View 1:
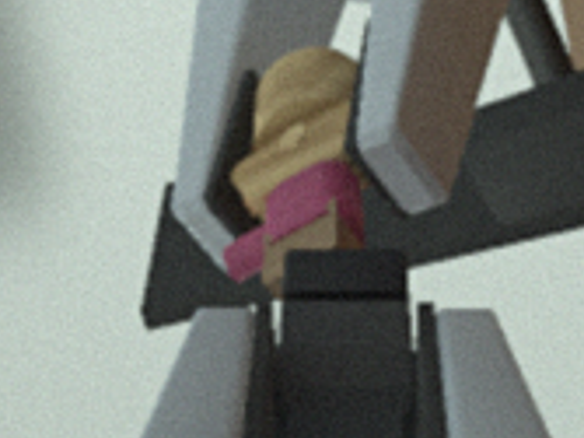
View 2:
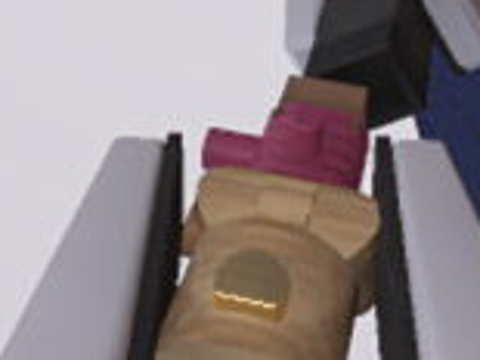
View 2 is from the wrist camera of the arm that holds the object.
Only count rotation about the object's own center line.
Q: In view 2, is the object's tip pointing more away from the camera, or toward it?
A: Away
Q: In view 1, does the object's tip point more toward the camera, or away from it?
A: Toward
